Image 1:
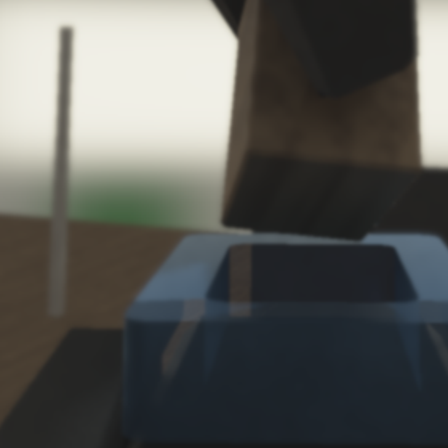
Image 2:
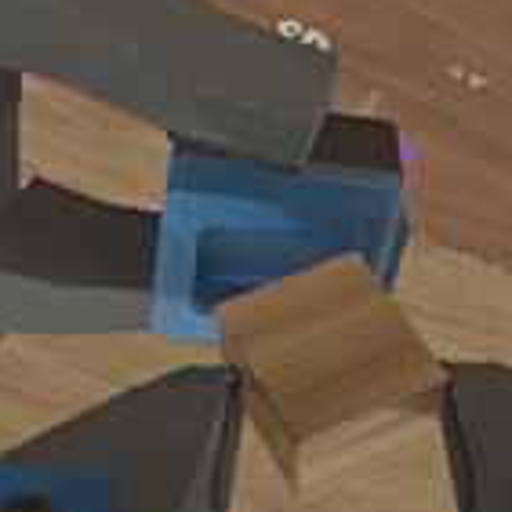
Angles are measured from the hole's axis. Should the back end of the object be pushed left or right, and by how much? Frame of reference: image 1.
Left, 2°
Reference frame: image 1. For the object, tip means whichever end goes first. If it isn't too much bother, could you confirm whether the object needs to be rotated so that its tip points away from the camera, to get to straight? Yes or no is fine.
Yes
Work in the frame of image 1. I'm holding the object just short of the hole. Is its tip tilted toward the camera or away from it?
Toward the camera.
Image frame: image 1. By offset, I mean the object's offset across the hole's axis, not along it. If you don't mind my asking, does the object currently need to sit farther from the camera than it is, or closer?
closer
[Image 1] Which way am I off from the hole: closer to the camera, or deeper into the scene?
Deeper into the scene.
